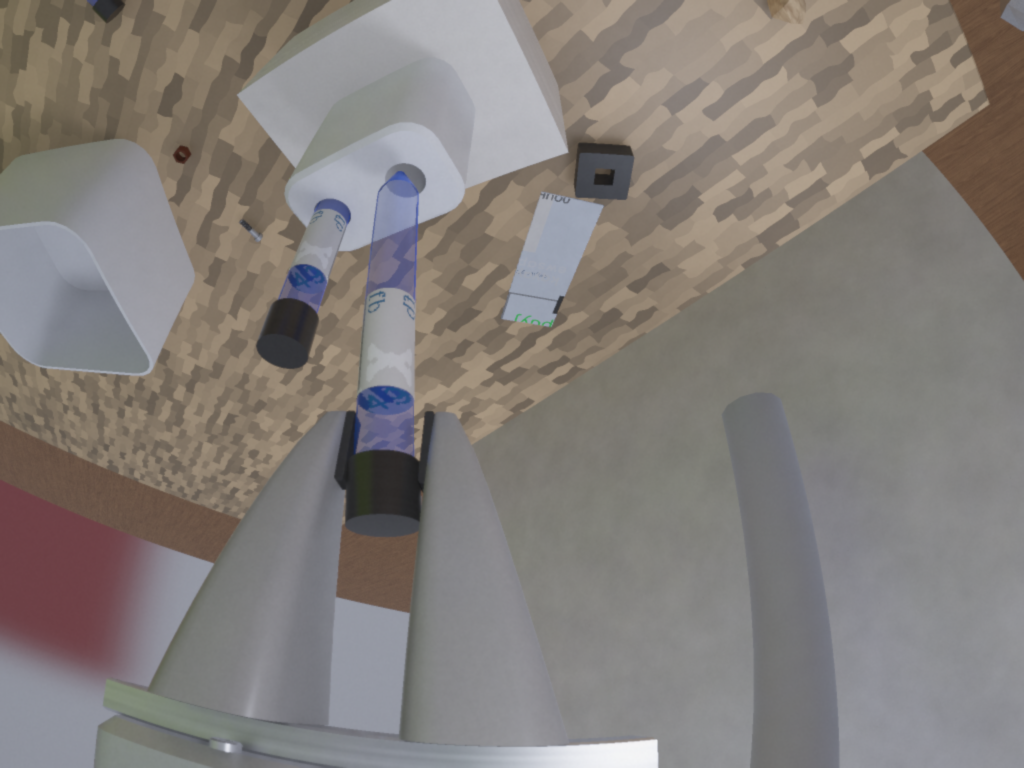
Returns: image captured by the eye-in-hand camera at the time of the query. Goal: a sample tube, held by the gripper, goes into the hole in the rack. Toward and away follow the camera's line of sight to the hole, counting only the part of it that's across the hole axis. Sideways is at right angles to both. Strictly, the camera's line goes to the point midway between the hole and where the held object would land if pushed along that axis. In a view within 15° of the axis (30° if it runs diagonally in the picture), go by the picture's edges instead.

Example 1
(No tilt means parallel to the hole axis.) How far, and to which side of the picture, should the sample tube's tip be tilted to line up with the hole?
7° to the right

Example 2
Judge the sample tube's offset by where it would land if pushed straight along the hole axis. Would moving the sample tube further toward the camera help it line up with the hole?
No

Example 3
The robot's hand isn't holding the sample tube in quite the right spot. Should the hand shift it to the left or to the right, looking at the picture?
It should shift it to the right.
